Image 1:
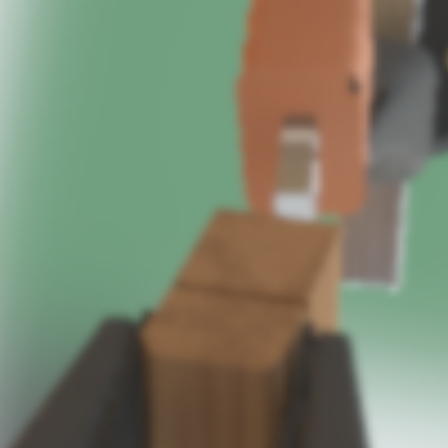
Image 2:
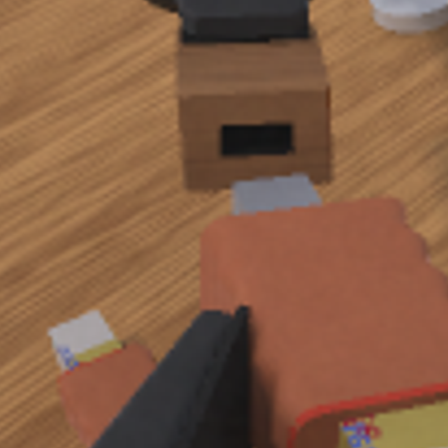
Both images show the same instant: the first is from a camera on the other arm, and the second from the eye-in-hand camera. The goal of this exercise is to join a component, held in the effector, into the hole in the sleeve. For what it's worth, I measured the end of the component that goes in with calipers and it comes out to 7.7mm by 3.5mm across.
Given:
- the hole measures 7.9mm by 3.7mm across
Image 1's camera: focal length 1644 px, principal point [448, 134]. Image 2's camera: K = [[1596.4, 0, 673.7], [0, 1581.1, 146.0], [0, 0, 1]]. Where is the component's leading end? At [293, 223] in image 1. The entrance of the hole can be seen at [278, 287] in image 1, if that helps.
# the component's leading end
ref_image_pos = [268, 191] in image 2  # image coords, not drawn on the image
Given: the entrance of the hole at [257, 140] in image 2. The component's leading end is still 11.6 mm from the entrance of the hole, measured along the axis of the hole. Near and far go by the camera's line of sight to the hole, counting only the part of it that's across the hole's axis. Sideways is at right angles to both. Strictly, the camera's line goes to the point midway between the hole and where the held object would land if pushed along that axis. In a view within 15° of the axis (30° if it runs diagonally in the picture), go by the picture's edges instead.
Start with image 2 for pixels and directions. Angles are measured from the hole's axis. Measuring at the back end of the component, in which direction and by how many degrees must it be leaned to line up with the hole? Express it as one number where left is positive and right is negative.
+11.0°
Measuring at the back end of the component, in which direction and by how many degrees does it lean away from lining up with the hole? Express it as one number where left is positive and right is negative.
-11.0°
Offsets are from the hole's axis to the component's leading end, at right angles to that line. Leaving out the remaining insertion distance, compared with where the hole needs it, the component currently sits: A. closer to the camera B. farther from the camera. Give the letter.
B
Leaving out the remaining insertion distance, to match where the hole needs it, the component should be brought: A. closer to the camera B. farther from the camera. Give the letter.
A
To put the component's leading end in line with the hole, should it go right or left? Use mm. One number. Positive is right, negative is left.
-0.5
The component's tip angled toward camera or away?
toward
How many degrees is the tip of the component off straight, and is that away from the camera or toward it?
10.6°, toward the camera
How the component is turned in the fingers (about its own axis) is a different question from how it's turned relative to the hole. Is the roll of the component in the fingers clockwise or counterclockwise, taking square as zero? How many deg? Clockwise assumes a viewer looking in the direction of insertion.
clockwise, 4.8 degrees
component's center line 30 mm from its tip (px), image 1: [310, 57]
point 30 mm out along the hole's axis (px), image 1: [342, 154]
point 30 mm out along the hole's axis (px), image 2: [270, 257]
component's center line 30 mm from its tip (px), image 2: [356, 365]
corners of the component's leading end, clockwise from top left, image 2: [231, 181], [305, 173], [304, 201], [230, 210]
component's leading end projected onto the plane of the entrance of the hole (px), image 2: [263, 150]
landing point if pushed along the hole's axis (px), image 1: [265, 280]
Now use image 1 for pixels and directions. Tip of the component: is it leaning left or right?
Right.
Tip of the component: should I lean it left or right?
Left.
